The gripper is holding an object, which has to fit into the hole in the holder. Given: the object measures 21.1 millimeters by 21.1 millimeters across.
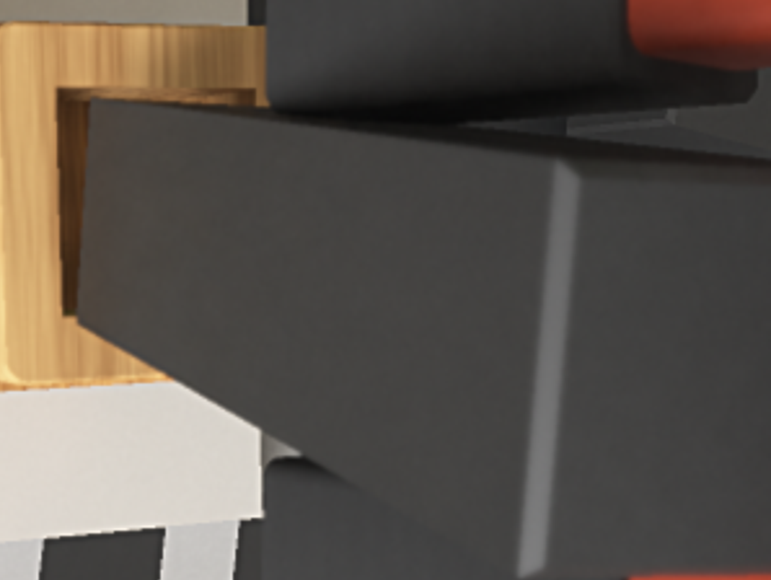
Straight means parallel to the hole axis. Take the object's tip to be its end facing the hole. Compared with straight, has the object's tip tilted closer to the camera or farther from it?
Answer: Farther from the camera.

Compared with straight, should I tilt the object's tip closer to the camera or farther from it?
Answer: Closer to the camera.

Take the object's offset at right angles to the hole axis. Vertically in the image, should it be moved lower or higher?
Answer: Higher

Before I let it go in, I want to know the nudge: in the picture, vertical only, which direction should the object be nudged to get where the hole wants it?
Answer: Up

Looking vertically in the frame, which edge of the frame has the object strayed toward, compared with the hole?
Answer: The bottom edge

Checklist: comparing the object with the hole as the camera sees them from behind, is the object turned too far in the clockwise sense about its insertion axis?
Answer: Yes

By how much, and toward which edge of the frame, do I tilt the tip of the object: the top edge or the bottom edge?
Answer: 7° toward the bottom edge

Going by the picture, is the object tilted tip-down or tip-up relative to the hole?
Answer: tip-up

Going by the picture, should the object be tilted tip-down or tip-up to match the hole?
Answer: tip-down
